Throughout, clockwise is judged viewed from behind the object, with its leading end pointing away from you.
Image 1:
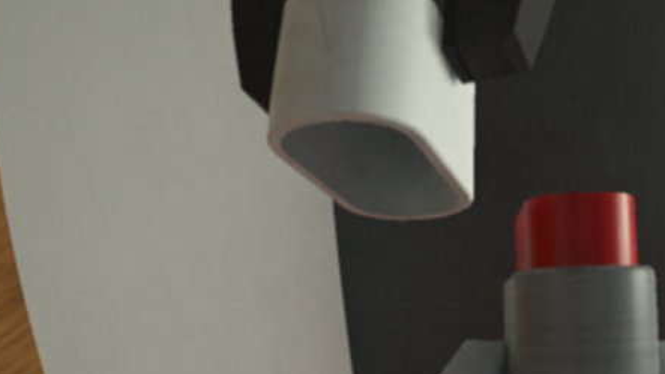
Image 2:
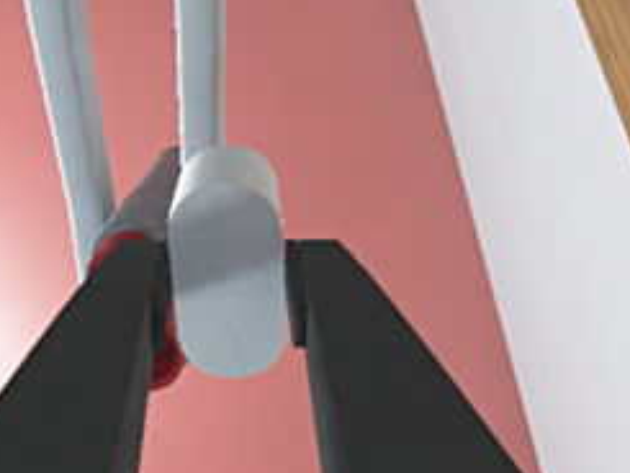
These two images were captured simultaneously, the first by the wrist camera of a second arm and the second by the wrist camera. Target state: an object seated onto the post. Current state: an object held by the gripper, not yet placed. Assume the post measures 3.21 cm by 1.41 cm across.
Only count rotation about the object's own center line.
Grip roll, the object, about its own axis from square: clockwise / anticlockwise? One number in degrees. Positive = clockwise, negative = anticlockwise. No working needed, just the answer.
-3.5

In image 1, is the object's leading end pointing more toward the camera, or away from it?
toward
